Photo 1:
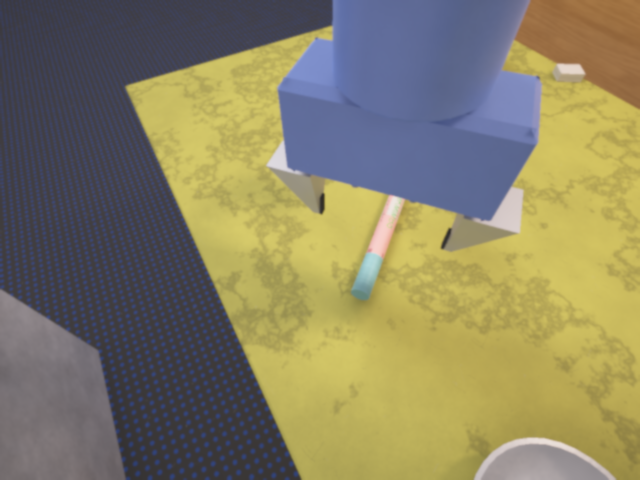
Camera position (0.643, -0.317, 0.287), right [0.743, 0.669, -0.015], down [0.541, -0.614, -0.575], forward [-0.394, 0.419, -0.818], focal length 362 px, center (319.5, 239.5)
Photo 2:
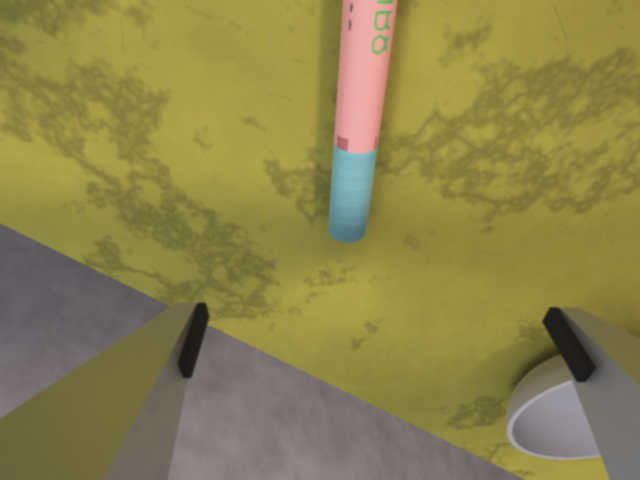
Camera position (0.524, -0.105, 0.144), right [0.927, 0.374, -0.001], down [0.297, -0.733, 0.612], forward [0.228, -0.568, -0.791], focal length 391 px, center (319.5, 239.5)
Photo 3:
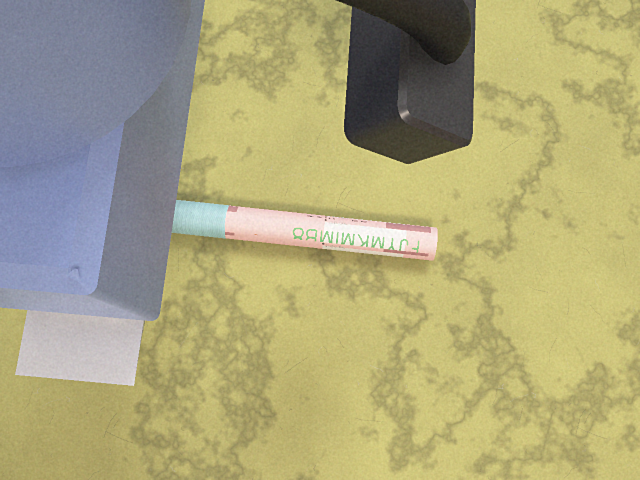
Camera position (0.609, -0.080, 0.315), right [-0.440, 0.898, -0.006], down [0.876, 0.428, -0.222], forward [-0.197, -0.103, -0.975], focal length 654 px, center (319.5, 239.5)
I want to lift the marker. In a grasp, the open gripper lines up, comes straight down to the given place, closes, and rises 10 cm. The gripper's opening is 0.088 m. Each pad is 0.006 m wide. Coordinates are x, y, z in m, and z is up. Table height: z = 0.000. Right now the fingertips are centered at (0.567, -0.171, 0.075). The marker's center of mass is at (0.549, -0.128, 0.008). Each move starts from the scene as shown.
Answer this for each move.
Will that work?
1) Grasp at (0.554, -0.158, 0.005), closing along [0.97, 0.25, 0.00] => Yes.
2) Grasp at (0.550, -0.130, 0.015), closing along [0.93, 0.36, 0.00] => No.
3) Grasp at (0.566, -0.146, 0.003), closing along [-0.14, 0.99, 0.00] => No.
